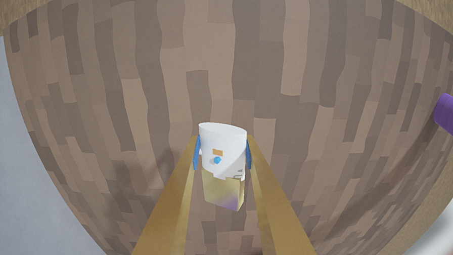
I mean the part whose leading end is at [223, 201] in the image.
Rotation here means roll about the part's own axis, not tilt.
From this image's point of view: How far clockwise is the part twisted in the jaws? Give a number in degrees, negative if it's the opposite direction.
+26
